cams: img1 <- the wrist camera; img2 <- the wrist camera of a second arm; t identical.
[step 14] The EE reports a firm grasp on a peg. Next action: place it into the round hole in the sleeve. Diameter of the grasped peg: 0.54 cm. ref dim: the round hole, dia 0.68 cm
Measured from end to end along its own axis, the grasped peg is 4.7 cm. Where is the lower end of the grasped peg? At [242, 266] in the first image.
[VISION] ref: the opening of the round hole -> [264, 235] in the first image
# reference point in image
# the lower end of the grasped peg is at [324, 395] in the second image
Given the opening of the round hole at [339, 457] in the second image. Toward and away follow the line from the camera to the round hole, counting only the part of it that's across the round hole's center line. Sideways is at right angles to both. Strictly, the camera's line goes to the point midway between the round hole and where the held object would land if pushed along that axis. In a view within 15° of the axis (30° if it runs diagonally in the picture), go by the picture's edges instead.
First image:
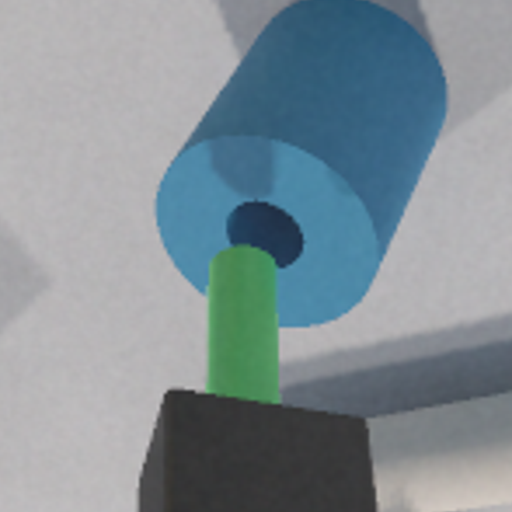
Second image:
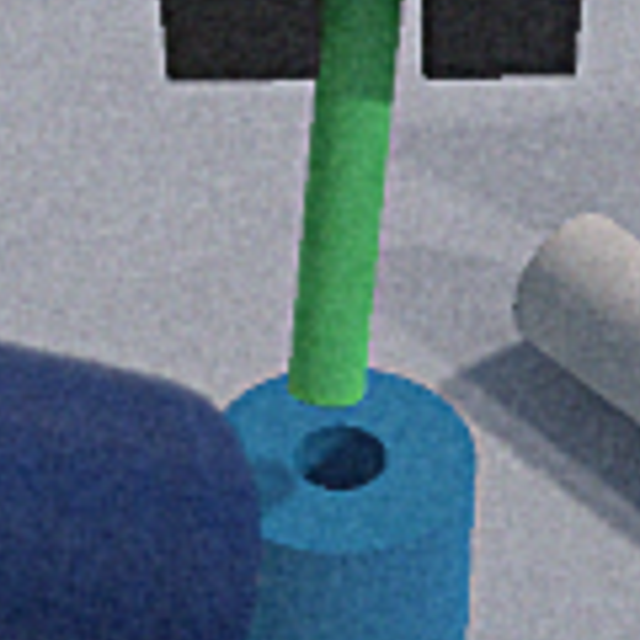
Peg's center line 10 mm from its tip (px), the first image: [242, 365]
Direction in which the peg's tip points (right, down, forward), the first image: [0.01, -0.70, 0.71]
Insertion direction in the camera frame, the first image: [0.34, -0.55, 0.76]
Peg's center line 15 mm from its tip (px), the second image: [345, 180]
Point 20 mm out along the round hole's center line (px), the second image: [343, 228]
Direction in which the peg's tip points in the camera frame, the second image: [-0.08, 0.83, 0.55]
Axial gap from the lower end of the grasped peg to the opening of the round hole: 5.8 mm
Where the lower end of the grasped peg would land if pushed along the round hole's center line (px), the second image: [323, 458]
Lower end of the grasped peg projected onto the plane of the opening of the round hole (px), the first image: [266, 224]
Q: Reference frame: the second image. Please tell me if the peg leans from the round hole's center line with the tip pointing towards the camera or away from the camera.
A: Towards
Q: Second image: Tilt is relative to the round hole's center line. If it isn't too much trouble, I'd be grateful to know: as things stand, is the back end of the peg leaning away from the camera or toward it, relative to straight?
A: Away
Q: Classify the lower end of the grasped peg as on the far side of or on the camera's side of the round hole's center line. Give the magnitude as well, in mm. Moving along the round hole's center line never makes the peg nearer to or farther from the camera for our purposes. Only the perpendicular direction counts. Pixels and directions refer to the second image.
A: 0.1 mm to the camera's side
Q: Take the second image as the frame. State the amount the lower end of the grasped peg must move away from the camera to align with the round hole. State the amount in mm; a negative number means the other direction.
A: +0.1
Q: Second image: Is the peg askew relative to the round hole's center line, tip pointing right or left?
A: Left
